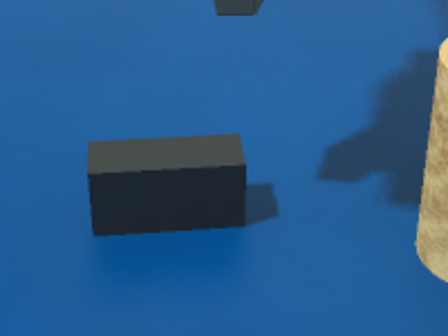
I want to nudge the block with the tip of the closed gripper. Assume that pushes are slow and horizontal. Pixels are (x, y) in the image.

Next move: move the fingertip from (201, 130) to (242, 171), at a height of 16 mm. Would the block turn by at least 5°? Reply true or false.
true
